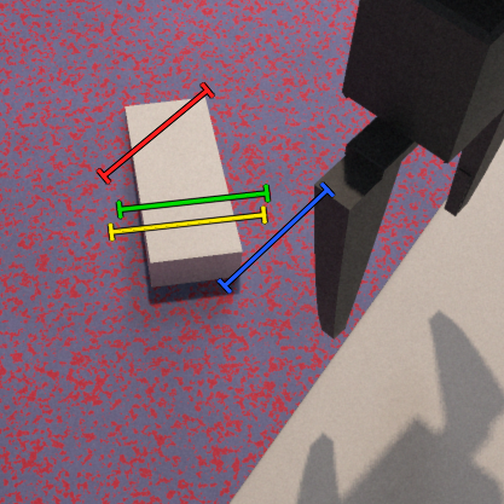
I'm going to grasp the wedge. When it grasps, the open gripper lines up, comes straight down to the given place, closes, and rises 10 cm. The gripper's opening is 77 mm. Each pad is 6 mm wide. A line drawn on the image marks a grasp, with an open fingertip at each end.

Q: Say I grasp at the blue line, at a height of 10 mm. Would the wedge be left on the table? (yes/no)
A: yes
